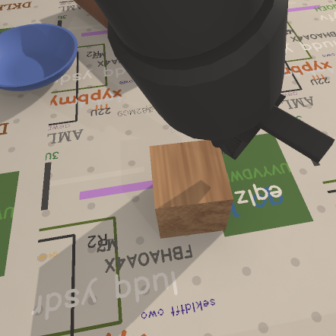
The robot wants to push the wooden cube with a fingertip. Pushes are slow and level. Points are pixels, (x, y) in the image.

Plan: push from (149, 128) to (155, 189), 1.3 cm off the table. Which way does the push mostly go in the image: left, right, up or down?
down

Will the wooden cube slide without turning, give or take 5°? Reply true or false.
false
